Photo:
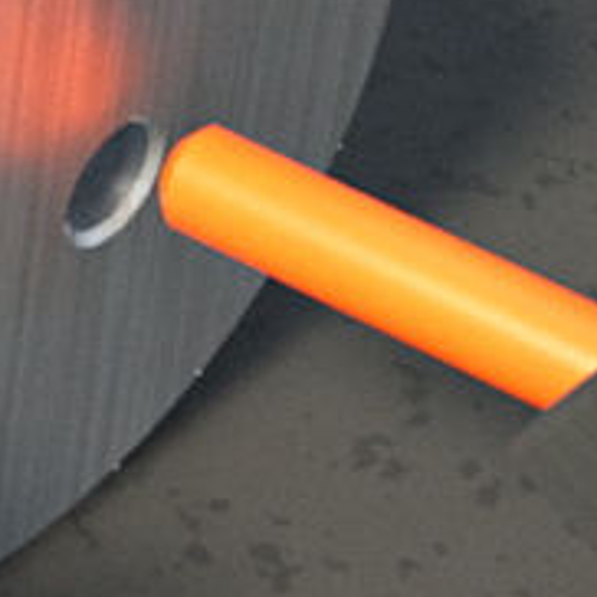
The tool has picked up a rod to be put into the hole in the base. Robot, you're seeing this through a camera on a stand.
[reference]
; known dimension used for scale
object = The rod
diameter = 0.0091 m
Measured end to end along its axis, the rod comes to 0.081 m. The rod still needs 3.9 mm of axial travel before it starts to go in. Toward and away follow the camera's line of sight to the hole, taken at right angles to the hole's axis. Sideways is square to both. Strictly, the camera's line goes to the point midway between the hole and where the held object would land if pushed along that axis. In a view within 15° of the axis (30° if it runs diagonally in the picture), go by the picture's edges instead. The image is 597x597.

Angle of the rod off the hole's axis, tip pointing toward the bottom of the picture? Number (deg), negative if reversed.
+7

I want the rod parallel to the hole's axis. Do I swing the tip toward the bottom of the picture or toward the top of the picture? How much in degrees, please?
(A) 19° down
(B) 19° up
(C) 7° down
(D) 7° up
D
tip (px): (181, 170)
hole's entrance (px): (114, 182)
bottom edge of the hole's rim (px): (80, 235)
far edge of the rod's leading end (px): (195, 179)
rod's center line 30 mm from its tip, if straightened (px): (482, 367)
